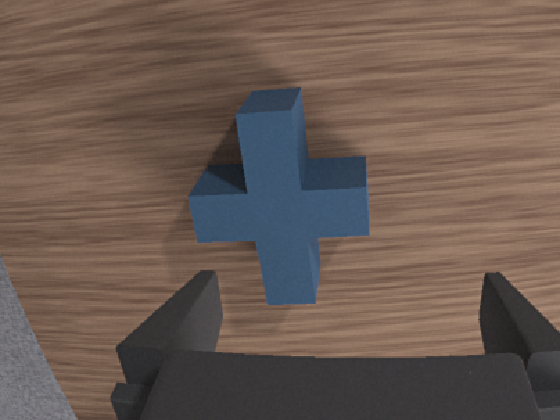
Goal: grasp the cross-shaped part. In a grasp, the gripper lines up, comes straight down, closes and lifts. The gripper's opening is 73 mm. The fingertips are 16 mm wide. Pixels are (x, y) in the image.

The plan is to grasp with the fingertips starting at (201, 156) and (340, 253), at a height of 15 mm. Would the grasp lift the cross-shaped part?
Yes.
